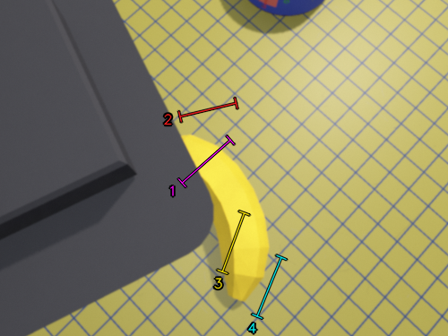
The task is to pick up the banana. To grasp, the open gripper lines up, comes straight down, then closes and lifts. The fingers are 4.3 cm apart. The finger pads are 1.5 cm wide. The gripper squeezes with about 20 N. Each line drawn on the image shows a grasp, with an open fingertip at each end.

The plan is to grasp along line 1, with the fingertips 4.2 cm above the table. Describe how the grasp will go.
The fingers miss it, and close on air.
